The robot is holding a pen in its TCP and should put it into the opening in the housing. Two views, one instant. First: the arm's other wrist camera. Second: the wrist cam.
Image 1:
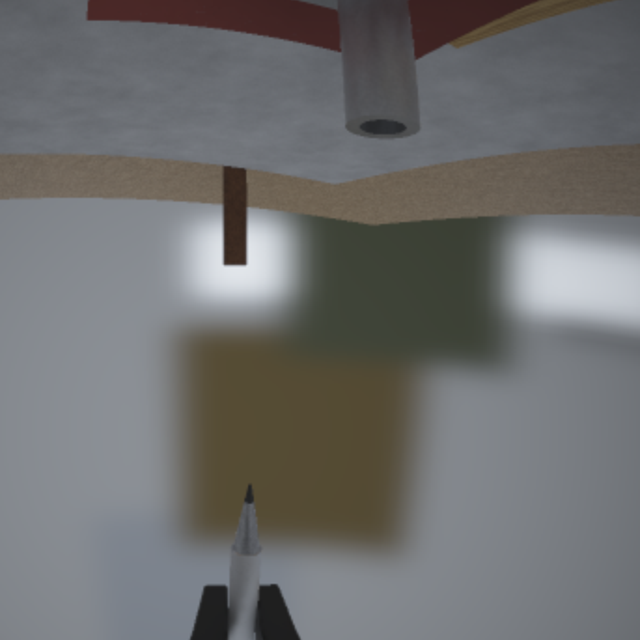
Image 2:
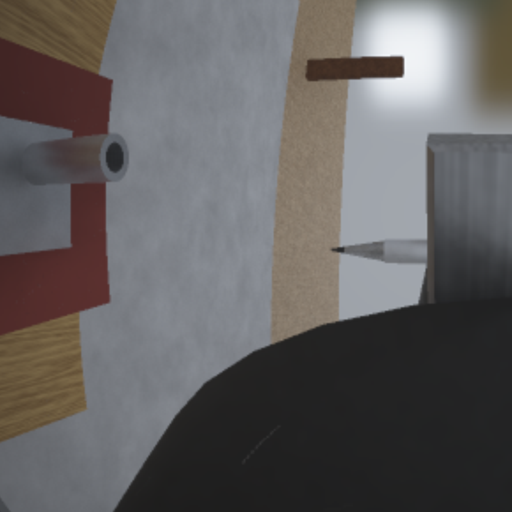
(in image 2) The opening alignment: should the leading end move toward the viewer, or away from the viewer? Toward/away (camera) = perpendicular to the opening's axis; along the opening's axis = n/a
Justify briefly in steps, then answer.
Image 2: leading end at (331, 249), opening at (115, 157)
Image 1: leading end at (250, 484), opening at (383, 127)
Let g be the gap along the axis, d the offset away from image 2's camera, and s the offset downward in image 2
s ≈ 30.4 mm
In image 2 it looks 60.9 mm out along the axis: 0.77 g + 0.64 d - 0.07 s = 60.9
In image 1 it looks -26.3 mm across the axis (right is positive): -0.57 d - 0.82 s = -26.3
Solving: g = 79.9 mm, d = 2.4 mm
So: toward

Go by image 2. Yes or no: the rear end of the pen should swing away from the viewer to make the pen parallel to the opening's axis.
no
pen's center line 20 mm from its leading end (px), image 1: (245, 561)
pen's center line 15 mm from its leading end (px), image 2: (380, 250)
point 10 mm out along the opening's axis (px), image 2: (136, 156)
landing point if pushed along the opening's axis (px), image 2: (119, 244)
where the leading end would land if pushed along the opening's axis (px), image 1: (251, 108)
